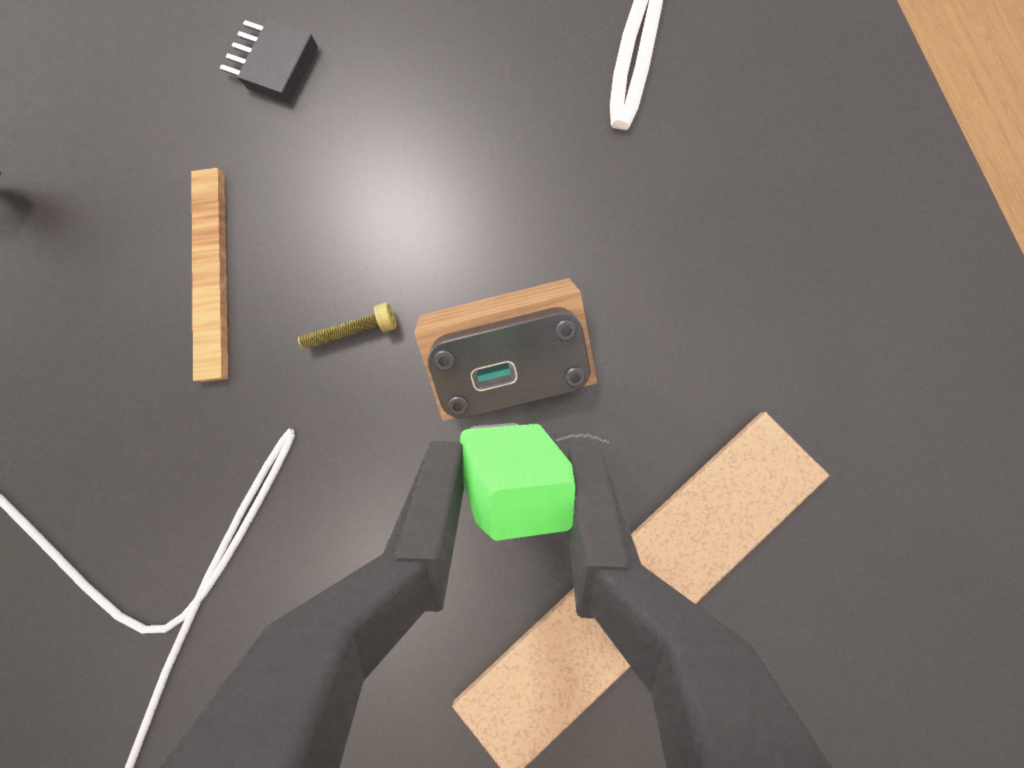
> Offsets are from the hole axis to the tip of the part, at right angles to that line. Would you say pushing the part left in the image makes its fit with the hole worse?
Yes
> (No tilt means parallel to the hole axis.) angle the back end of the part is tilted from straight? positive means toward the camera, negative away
+2°
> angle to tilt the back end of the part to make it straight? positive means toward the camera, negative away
-2°
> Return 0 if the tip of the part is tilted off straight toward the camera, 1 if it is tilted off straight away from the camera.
1
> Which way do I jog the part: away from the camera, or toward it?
toward
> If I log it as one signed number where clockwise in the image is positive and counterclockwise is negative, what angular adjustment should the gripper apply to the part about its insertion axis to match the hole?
-15°
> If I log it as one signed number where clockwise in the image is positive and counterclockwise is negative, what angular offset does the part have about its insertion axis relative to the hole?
15°
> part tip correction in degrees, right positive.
11
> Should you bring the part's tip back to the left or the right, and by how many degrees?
The right, 11°
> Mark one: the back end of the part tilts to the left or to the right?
right
